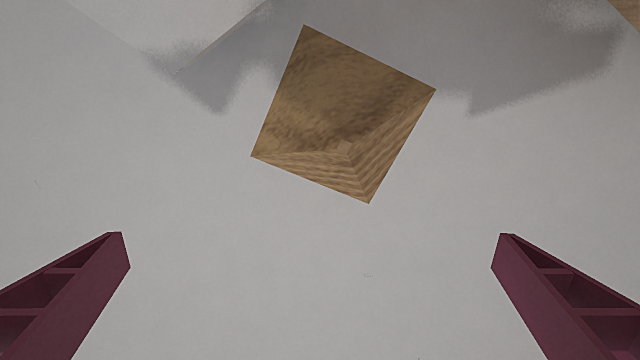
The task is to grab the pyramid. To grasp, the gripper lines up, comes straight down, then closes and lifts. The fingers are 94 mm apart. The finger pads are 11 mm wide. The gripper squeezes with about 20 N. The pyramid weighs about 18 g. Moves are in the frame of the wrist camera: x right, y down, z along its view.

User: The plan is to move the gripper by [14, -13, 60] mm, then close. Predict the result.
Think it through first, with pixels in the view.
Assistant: Open fingertips: [235, 191] and [460, 192]
Their height above the table: 9 mm
Way in: clear.
The fingers overlap it by 2 mm from their tips.
They meet a corner or a slope.
That's too steep for friction to hold.
Answer: It slips out of the fingers as they lift.

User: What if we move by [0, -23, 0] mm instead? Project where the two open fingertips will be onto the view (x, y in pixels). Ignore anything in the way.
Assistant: [126, 157] and [495, 159]

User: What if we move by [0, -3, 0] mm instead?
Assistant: [126, 236] and [495, 238]
